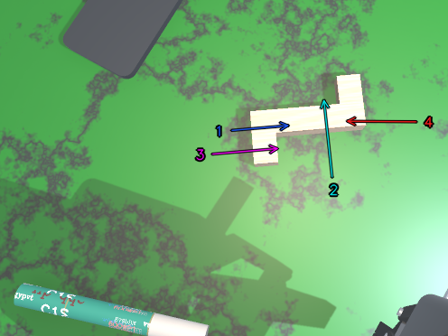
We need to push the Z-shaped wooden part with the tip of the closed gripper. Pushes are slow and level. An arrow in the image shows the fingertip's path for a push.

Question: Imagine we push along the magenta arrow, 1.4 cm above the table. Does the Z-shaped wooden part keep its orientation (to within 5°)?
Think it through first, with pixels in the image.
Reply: The push goes from (212, 154) to (277, 148).
In the image, it goes mostly right.
The center of mass is at (307, 120).
The push's line passes below the center of mass.
Pushing right, below the center of mass, turns it counterclockwise.
Answer: No.
